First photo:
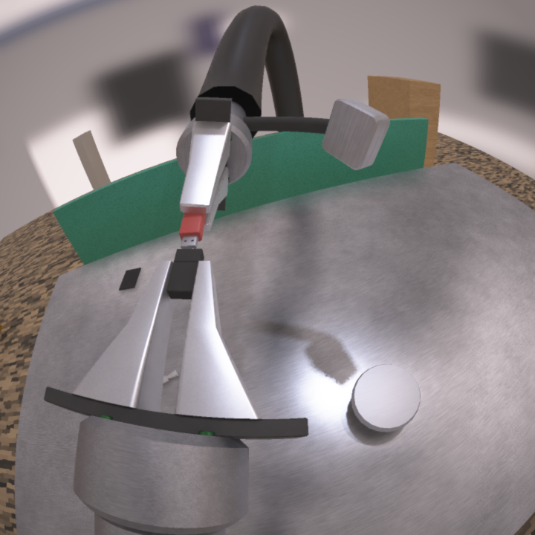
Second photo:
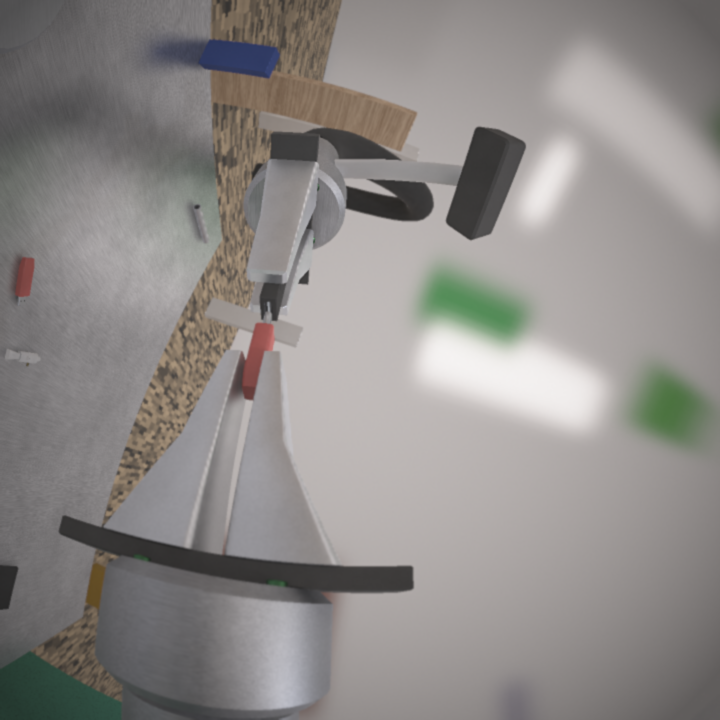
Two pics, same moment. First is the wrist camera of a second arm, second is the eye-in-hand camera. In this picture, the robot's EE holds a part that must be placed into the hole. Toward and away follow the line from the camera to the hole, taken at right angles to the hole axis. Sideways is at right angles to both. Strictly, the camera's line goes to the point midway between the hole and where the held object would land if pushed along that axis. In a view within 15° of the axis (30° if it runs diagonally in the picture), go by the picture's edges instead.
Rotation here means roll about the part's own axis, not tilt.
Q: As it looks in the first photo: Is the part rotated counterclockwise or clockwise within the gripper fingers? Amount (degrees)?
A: counterclockwise, 8 degrees
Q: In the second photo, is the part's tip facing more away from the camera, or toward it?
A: away
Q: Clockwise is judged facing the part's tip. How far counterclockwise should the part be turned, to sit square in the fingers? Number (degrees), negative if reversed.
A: -8
